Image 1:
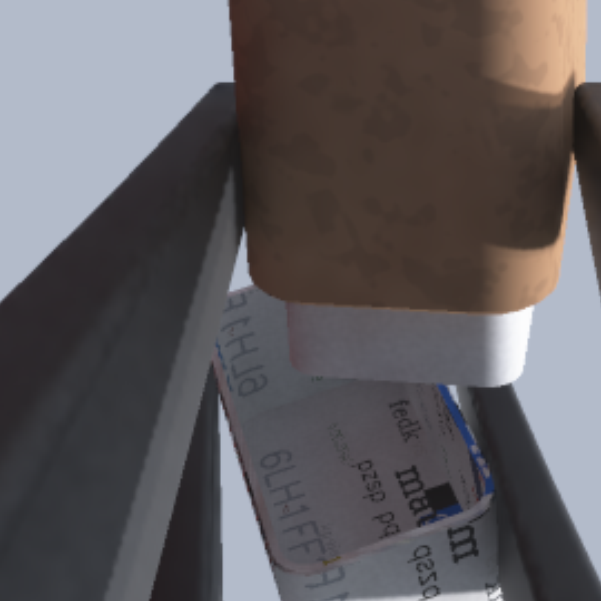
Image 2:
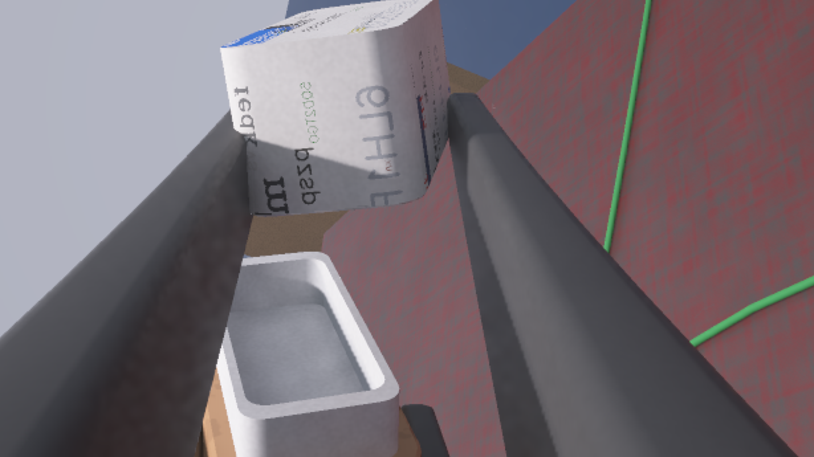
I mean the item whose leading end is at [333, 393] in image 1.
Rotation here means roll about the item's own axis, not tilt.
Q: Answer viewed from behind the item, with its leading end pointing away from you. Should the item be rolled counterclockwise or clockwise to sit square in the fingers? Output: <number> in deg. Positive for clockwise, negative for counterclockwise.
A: -10.0

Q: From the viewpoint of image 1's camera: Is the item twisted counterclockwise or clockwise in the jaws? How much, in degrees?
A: counterclockwise, 10.0°

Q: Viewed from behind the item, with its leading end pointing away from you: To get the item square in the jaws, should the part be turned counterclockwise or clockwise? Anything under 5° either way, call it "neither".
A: counterclockwise
